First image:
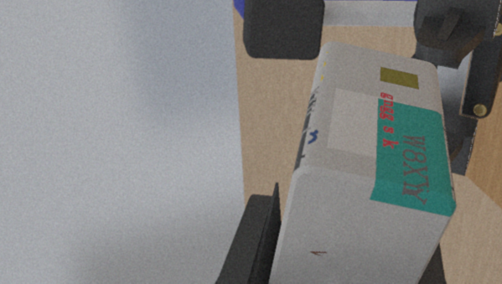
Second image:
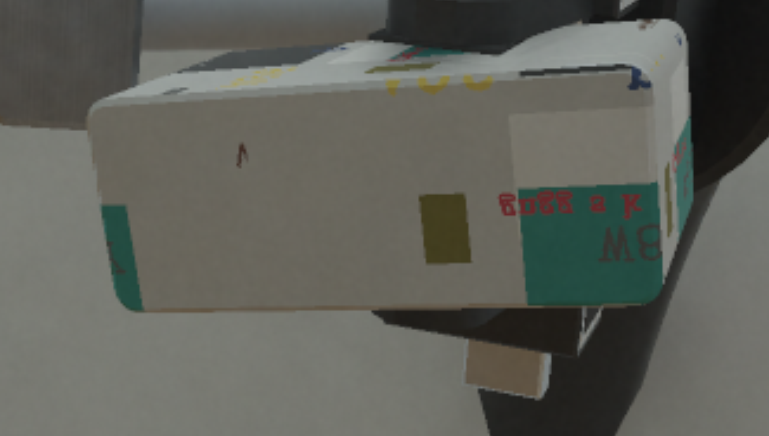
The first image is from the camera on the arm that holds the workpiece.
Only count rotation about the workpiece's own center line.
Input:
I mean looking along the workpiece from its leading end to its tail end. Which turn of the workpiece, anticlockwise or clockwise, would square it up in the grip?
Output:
Clockwise
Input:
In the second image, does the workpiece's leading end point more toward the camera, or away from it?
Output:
Toward
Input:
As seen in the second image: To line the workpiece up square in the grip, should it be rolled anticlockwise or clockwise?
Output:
Clockwise
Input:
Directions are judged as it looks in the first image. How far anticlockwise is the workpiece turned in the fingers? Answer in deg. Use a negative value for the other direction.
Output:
-10
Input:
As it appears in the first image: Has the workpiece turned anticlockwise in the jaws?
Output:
No
